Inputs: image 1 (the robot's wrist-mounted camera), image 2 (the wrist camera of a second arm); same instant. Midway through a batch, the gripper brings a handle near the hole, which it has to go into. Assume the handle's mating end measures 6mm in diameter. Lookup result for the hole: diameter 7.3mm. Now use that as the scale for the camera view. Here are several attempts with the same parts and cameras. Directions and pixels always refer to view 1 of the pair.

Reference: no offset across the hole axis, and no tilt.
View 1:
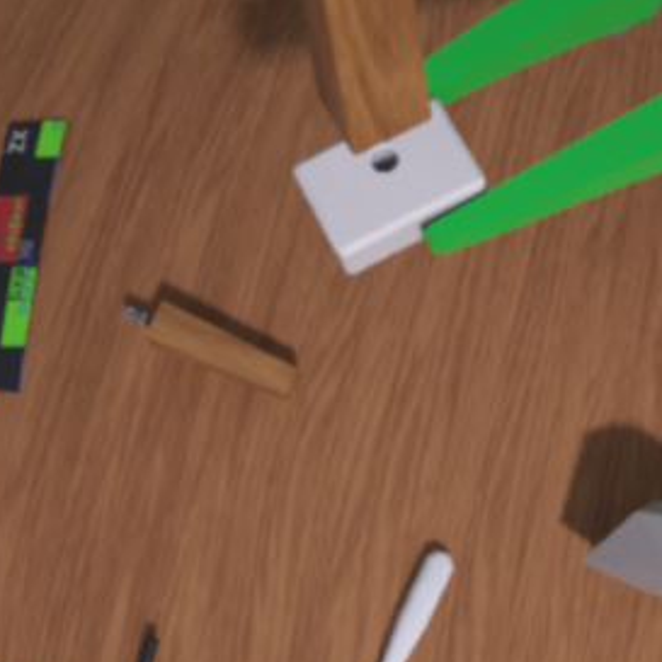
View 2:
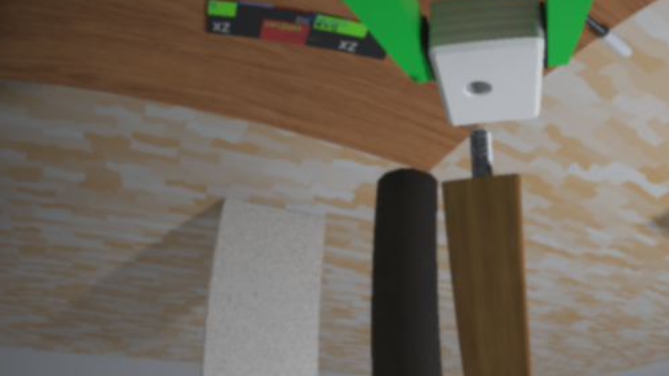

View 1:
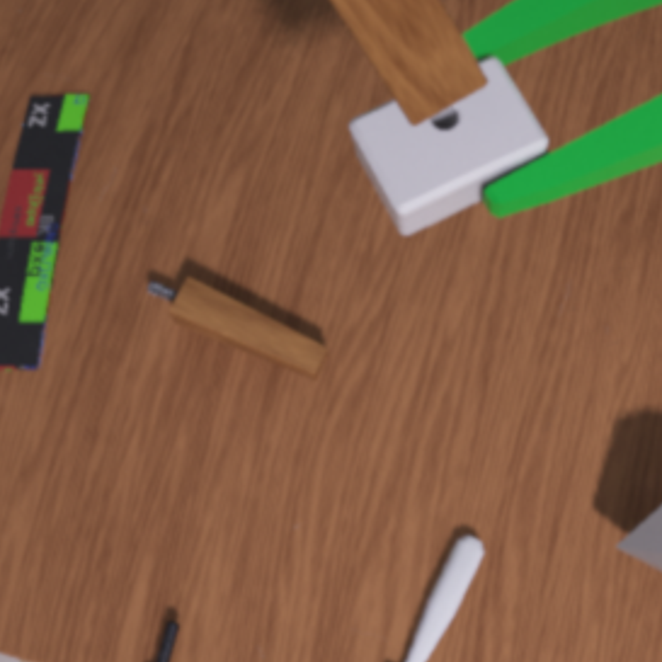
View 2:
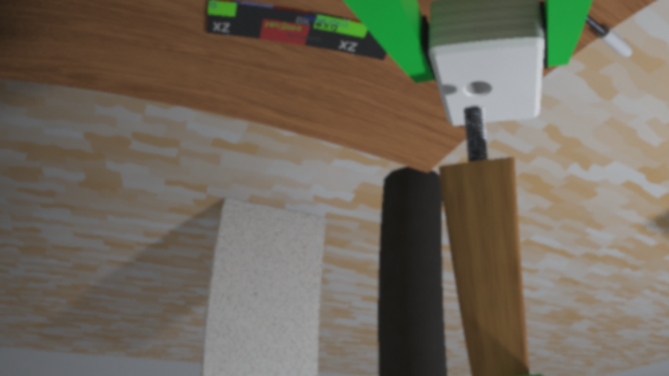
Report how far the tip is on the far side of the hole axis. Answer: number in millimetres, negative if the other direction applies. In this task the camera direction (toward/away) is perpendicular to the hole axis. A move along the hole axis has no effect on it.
1.7
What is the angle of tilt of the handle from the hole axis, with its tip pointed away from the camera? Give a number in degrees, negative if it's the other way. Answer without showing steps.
6.8

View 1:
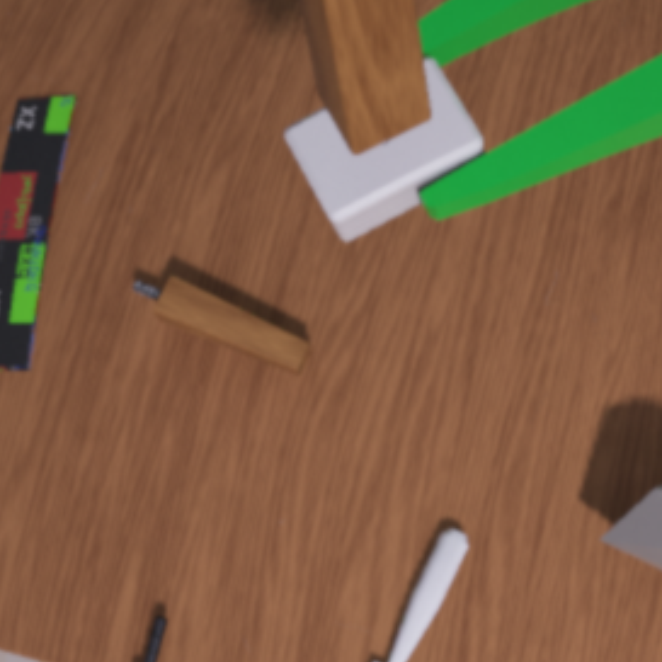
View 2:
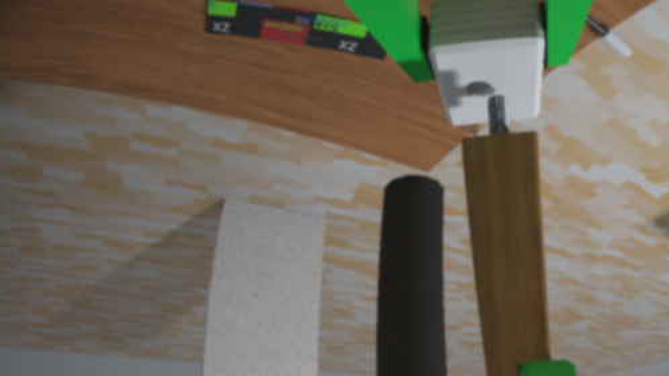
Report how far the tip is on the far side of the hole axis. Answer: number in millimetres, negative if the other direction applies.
-5.7
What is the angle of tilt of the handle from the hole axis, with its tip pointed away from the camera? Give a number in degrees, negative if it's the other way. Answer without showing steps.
-0.7

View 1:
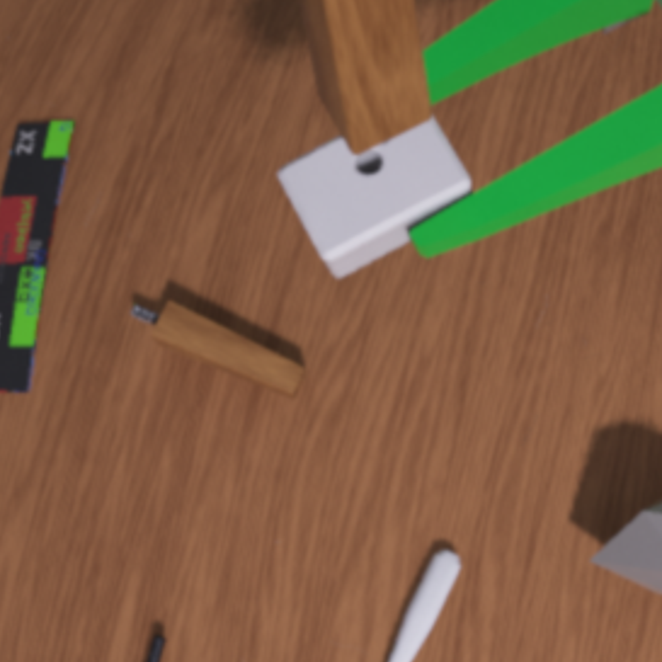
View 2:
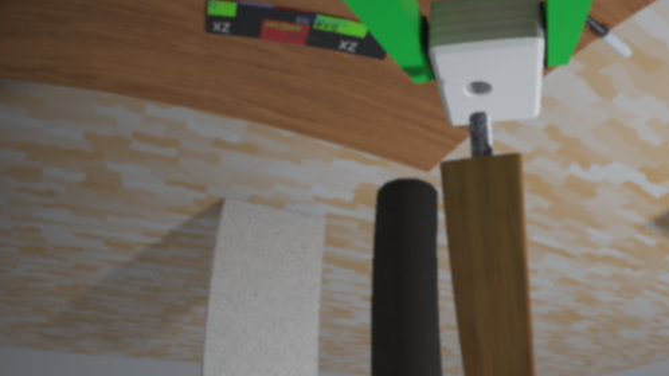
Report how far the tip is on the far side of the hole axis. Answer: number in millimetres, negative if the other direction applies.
0.5
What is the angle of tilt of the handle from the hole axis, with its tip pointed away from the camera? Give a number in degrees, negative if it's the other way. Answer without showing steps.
0.0

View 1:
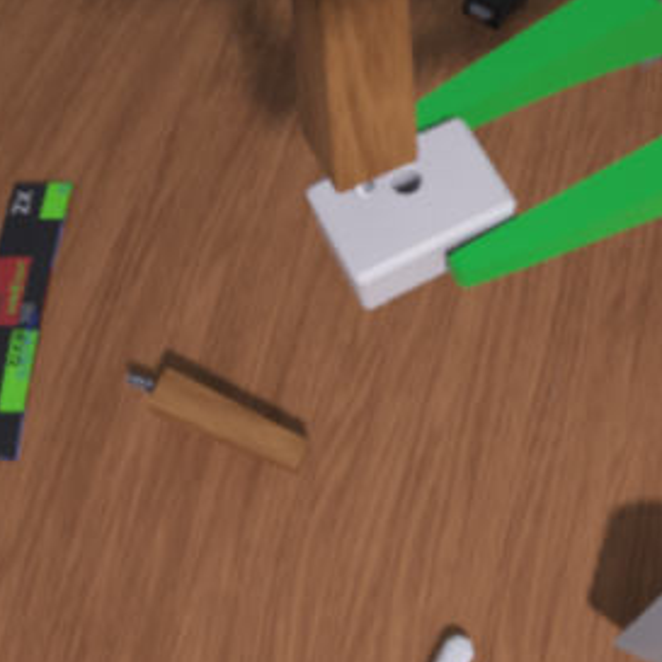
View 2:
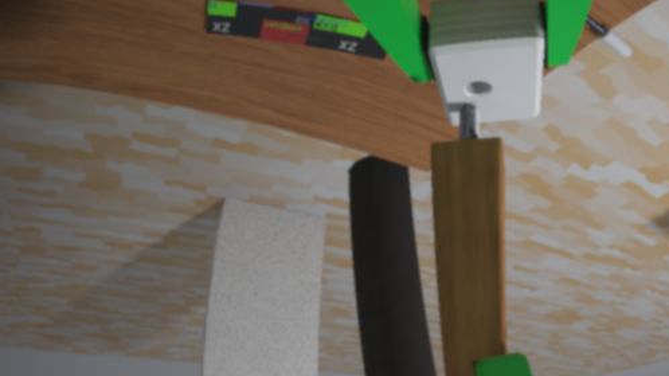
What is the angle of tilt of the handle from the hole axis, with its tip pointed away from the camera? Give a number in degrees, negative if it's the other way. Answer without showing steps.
-2.8
